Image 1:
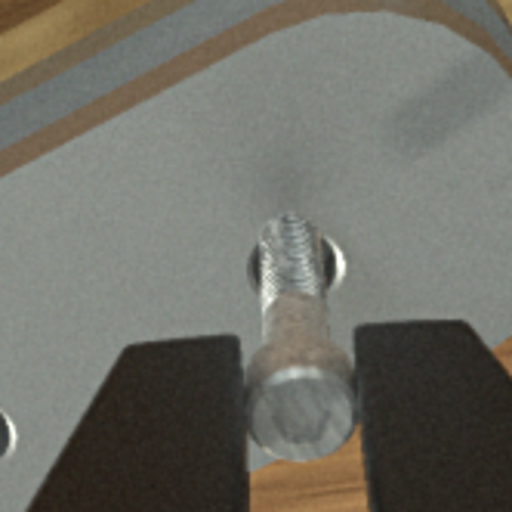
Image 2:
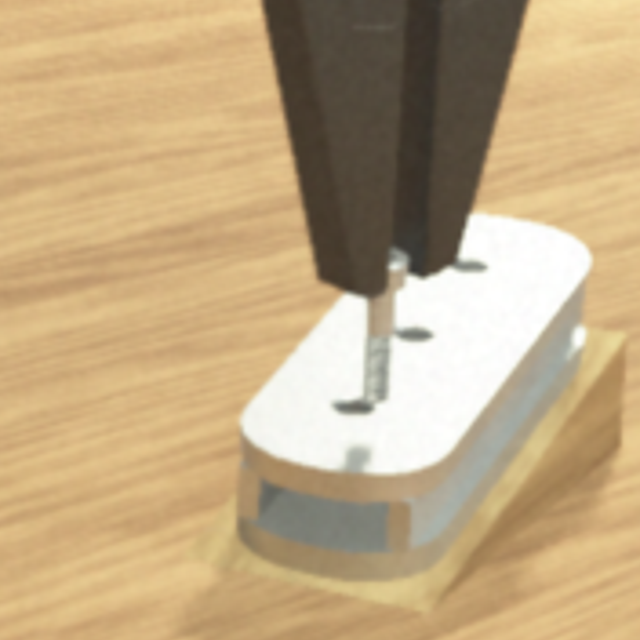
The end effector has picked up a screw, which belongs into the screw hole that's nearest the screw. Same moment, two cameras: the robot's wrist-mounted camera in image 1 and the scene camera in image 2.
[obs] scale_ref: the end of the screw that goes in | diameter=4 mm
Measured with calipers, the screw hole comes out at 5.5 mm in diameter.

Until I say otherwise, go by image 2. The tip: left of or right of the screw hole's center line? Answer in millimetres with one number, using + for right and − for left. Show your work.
Tip at (376, 397), screw hole at (353, 406)
Gap along the axis ≈ 2.6 mm
Pushed straight in, it lands at (375, 416)
Its miss has a component of 22.4 px right
Scale that way ≈ 7.78 px/mm
Offset = 22.4 / 7.78 = 2.9 mm
Final answer: 2.9

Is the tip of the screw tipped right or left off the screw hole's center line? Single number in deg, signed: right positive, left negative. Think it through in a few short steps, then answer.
Tip at (376, 397)
10 mm back along its center line: (380, 326)
If it were straight, that would be at (380, 326)
The difference has a component of 0.0 px left
At about 7.86 px/mm, that's 0.0 / 7.86 = 0.0 mm
Its rear end leans asin(0.0 / 10) = 0° that way
Final answer: 0

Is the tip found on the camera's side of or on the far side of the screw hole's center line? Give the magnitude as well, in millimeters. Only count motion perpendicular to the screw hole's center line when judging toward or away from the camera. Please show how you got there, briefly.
Image 2: tip at (376, 397), screw hole at (353, 406)
Image 1: tip at (289, 239), screw hole at (295, 269)
Let g be the gap along the axis, d the offset away from image 2's camera, and s the offset to the right in image 2
s ≈ 2.9 mm
In image 2 it looks 1.3 mm out along the axis: 0.9 g + 0.43 d = 1.3
In image 1 it looks -0.2 mm across the axis (right is positive): -0.73 d - 0.69 s = -0.2
Solving: g = 2.6 mm, d = -2.5 mm
Final answer: camera's side, 2.5 mm

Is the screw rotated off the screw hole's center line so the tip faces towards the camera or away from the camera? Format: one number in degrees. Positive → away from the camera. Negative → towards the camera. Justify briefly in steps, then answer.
Tip at (376, 397)
10 mm back along its center line: (380, 326)
If it were straight, that would be at (380, 326)
The difference has a component of 0.0 px away from the camera
At about 3.26 px/mm, that's 0.0 / 3.26 = 0.0 mm
Its rear end leans asin(0.0 / 10) = 0° that way
Final answer: 0
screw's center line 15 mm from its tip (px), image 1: (299, 370)
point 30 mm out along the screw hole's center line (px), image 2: (364, 193)
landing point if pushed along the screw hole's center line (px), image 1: (288, 218)
